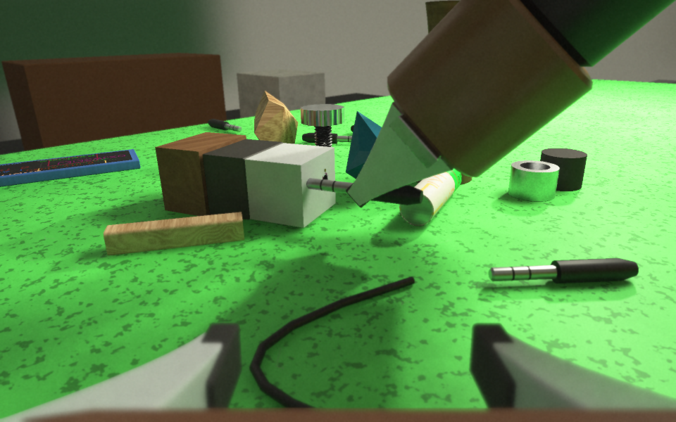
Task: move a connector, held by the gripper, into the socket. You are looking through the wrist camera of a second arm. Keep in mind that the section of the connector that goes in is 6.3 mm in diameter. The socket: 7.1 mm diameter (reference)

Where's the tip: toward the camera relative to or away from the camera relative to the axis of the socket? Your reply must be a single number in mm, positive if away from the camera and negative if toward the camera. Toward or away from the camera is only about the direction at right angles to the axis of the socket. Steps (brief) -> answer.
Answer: Tip at [308, 183], socket at [325, 180]
Gap along the axis ≈ 0.1 mm
Pushed straight in, it lands at [307, 183]
Its miss has a component of 16.7 px toward the camera
Scale that way ≈ 0.73 px/mm
Offset = 16.7 / 0.73 = 22.9 mm
Final answer: -22.9
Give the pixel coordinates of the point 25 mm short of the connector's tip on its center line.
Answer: [348, 188]
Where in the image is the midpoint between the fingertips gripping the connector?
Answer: [360, 192]
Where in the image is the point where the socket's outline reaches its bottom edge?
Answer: [324, 185]
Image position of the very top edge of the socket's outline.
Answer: [325, 174]
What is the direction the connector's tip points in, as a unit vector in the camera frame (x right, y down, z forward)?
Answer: [-0.91, -0.13, 0.39]
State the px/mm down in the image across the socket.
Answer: 1.6
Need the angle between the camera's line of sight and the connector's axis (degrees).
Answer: 63
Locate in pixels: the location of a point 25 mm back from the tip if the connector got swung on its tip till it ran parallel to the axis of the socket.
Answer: [348, 188]
